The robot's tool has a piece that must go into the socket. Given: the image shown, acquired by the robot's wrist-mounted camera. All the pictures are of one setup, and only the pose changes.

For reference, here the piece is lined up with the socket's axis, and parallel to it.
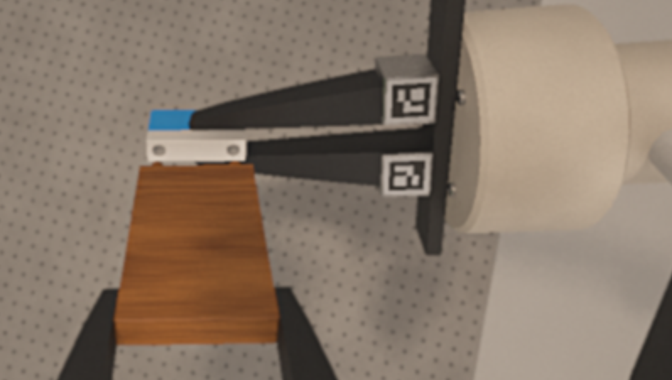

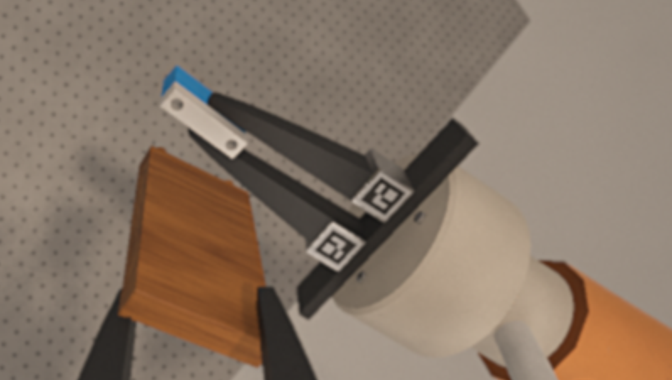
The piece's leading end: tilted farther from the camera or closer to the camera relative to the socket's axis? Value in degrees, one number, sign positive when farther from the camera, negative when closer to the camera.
1
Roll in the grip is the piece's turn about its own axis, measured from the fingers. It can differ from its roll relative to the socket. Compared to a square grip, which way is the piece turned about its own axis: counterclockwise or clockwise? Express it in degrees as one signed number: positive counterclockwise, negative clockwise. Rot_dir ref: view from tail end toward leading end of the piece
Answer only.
-30
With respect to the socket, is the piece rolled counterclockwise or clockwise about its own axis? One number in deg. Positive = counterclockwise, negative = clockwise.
9
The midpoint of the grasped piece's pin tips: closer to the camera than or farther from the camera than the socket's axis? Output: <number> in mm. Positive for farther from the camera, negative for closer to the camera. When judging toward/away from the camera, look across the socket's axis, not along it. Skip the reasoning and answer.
5.0
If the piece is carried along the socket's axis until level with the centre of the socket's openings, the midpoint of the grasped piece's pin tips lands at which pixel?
[194, 138]
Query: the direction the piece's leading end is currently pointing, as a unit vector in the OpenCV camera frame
[-0.05, -0.46, 0.88]

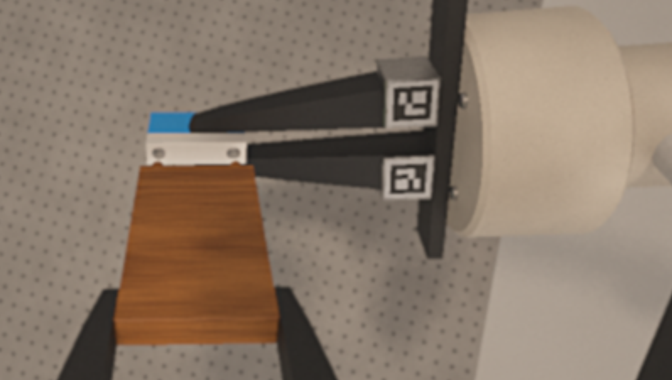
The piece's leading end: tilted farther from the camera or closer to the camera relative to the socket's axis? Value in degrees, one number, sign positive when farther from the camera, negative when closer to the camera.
0
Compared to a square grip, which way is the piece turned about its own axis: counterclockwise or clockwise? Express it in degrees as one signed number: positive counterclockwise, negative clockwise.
0
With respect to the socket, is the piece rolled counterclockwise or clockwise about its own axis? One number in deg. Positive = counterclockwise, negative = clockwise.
0
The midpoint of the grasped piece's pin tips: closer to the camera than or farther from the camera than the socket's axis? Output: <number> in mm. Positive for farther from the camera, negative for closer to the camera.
-0.1
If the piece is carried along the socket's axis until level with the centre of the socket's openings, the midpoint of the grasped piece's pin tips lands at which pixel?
[196, 153]
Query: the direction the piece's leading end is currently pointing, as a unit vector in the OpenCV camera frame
[-0.03, -0.48, 0.88]

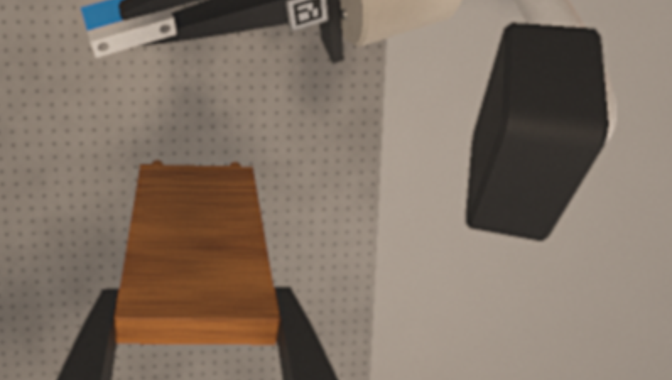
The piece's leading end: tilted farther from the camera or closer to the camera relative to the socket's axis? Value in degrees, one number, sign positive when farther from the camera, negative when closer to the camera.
24
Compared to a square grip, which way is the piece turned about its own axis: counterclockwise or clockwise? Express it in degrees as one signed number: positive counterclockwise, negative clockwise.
-2
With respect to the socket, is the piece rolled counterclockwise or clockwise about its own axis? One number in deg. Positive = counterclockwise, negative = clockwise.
-12
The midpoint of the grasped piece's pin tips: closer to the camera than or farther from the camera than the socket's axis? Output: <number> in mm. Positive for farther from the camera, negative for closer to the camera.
2.8
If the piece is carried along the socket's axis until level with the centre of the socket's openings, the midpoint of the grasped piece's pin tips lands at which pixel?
[147, 39]
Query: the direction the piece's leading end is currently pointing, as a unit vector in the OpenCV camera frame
[-0.03, -0.48, 0.88]

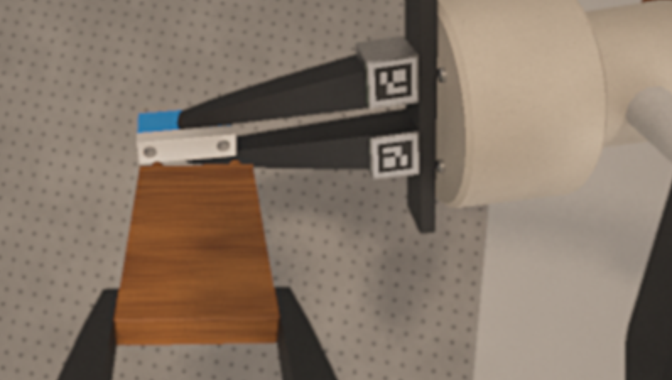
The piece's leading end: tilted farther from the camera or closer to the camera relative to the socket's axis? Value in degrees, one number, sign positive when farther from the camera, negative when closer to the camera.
0
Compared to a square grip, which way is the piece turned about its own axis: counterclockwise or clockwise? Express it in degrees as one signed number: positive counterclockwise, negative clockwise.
0
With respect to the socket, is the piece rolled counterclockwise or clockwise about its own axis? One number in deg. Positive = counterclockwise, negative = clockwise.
-3
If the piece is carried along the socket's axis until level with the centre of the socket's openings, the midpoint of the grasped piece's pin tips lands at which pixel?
[194, 149]
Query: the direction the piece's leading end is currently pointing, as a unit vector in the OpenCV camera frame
[-0.03, -0.48, 0.88]

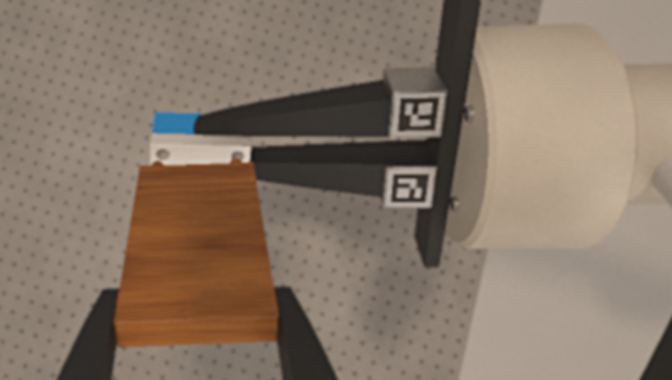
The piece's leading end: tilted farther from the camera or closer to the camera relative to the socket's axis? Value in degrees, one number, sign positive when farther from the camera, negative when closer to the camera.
1
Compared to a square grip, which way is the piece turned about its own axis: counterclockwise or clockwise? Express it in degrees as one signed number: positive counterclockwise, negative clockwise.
2
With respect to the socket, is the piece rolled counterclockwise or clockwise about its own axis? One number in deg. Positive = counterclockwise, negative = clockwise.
4
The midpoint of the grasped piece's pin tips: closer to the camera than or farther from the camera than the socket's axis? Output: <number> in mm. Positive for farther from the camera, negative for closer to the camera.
-1.6
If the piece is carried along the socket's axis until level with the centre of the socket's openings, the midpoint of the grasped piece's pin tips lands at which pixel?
[196, 152]
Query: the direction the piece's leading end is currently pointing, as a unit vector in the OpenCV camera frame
[-0.03, -0.49, 0.87]

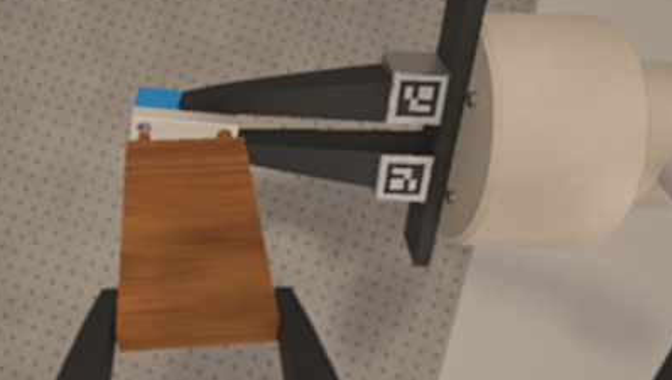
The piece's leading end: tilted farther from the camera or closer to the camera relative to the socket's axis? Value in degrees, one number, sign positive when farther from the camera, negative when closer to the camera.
-11
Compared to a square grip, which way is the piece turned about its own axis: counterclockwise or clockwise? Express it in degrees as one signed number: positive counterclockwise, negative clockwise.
0
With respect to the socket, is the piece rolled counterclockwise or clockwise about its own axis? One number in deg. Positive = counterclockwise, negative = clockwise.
6
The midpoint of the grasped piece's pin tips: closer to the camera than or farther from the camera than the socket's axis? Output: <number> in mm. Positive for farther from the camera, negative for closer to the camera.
-0.1
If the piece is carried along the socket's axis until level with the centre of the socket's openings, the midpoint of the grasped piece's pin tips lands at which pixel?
[184, 132]
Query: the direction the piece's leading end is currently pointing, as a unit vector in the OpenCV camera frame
[-0.08, -0.64, 0.76]

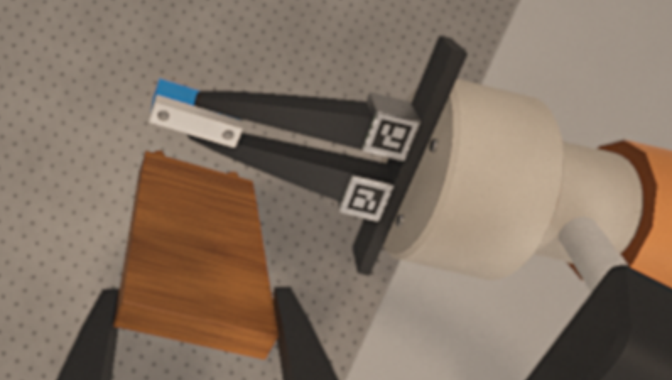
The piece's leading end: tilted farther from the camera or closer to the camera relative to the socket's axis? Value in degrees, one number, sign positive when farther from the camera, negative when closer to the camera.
0
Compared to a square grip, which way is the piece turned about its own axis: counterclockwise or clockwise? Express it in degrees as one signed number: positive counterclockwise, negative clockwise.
-19
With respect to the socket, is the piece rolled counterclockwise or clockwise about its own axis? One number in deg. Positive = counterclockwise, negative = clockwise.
0
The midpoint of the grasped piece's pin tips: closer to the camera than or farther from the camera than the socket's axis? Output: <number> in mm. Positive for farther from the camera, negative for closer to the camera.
0.0
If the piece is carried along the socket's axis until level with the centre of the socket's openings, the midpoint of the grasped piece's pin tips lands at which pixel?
[196, 126]
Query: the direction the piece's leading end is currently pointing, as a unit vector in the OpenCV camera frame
[-0.03, -0.48, 0.88]
